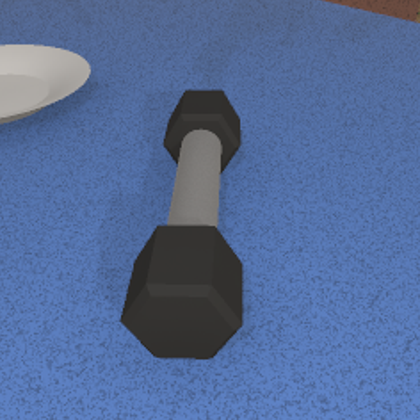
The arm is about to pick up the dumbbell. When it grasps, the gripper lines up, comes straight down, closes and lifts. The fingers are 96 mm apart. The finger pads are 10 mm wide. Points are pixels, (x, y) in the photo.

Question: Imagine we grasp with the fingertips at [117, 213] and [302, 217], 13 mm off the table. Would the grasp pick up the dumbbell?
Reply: Yes.
